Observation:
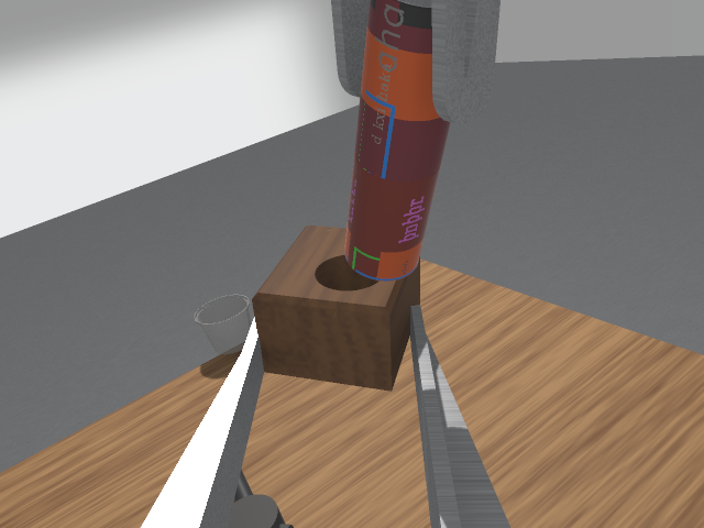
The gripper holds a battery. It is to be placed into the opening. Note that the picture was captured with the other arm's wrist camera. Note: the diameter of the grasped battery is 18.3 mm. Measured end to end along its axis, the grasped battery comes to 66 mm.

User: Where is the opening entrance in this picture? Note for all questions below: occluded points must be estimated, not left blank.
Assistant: (349, 271)
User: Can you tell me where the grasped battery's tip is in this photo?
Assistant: (381, 254)
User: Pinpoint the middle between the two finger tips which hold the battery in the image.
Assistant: (411, 107)
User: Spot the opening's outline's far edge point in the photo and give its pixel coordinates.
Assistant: (349, 254)
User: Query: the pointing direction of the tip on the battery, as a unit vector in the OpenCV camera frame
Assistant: [-0.08, 0.68, 0.72]
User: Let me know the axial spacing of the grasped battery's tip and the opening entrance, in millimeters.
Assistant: 11
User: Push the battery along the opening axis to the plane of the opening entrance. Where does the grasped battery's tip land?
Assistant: (382, 291)
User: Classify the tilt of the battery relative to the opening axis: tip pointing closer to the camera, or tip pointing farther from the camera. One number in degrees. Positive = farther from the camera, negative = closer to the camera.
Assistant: 16
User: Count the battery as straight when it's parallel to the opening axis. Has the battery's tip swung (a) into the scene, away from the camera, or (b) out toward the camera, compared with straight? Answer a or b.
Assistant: a
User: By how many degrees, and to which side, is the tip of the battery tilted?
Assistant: 7° to the left
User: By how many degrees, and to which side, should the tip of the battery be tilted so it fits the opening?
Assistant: 7° to the right
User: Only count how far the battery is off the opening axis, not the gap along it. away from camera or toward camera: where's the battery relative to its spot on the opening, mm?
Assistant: toward camera, 10 mm
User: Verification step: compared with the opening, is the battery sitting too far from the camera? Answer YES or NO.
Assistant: NO
